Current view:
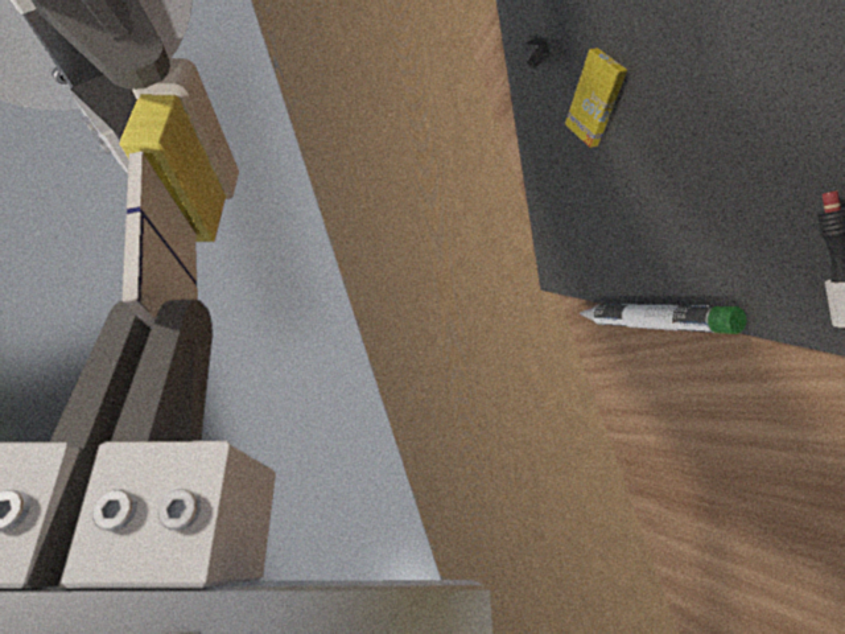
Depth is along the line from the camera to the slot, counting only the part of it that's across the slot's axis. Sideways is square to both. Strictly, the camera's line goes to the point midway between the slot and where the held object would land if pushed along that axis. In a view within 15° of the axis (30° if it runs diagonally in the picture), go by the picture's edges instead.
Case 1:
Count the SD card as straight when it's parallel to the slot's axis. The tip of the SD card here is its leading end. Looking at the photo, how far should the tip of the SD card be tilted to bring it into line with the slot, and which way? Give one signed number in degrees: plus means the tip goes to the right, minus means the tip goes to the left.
12°

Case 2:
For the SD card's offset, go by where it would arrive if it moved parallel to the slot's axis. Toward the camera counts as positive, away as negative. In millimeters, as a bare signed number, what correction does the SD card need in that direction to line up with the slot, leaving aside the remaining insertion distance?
-2

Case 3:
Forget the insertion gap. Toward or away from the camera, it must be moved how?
Away from the camera

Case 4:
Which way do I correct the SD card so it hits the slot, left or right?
right
